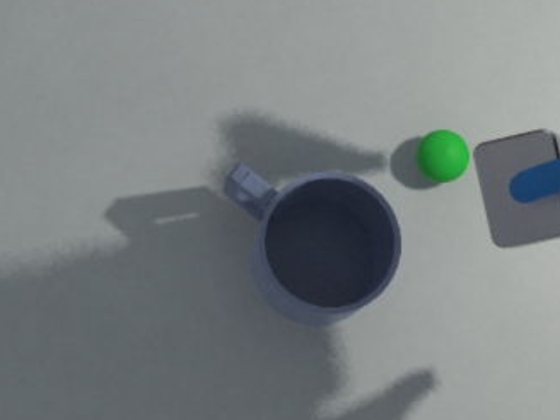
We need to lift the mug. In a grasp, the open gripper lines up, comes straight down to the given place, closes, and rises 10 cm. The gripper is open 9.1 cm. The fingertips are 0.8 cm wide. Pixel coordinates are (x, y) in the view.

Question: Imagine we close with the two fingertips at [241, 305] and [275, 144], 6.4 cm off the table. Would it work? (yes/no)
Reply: yes
